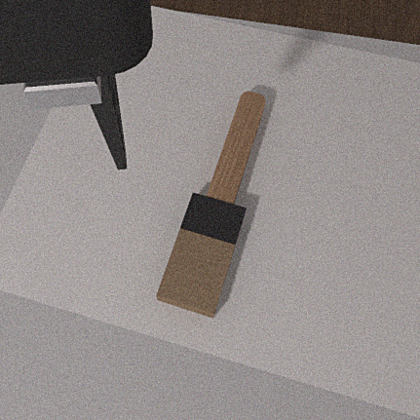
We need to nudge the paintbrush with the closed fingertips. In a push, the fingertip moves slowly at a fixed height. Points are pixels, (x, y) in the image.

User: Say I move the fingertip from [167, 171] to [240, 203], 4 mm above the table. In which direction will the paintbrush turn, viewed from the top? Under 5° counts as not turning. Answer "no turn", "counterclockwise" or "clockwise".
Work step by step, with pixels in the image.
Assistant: In the image, it goes mostly right.
The center of mass is at [218, 206].
The push's line passes above the center of mass.
Pushing right, above the center of mass, turns it clockwise.
Answer: clockwise
